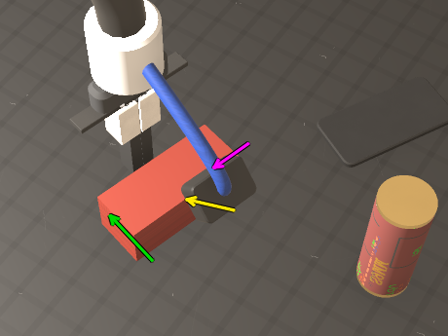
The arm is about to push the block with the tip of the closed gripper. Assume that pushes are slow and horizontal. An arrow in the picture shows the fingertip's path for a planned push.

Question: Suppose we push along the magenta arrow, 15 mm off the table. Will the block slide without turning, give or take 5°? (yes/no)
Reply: yes
